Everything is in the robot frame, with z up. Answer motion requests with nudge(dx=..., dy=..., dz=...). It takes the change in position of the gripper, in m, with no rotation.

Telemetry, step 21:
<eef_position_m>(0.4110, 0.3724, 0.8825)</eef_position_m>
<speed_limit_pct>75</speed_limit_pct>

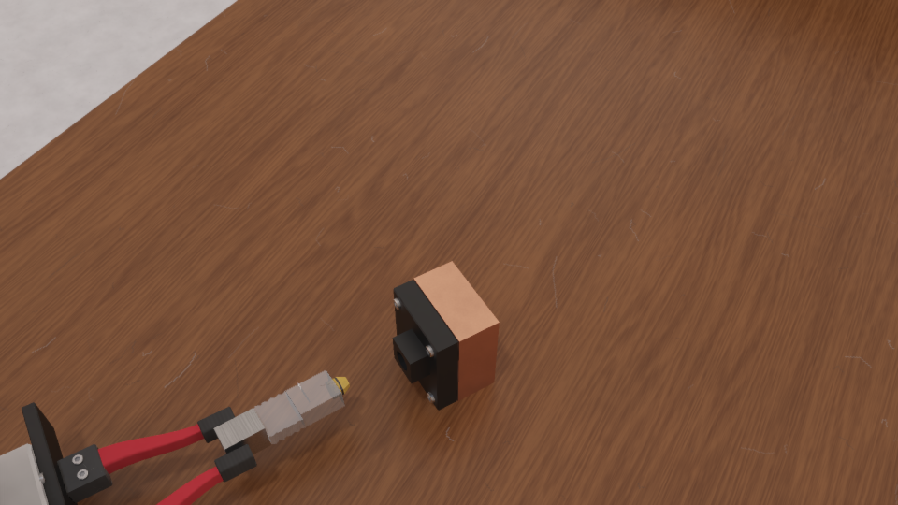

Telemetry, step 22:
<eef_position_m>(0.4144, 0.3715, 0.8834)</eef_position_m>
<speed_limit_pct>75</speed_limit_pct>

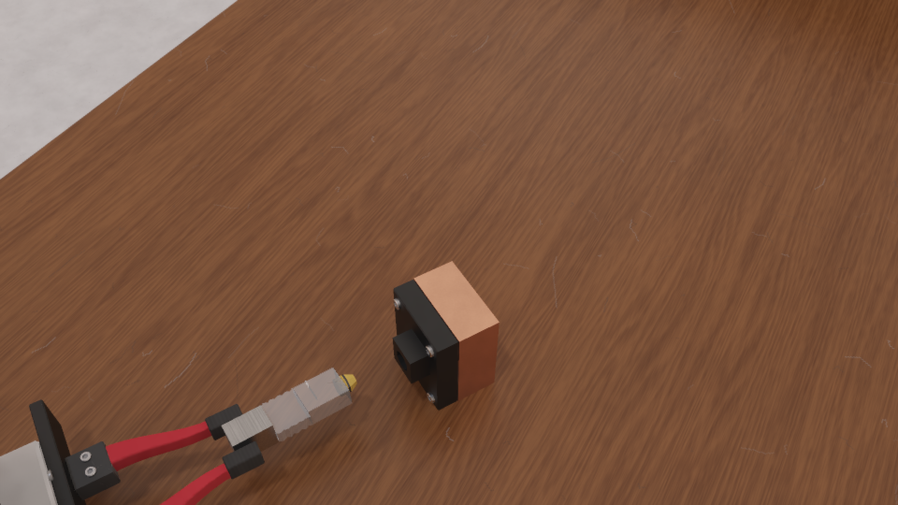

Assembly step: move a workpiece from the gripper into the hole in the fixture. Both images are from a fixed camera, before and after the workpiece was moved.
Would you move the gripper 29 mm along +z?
nudge(dx=0.0000, dy=0.0000, dz=0.0290)

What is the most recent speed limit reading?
75%
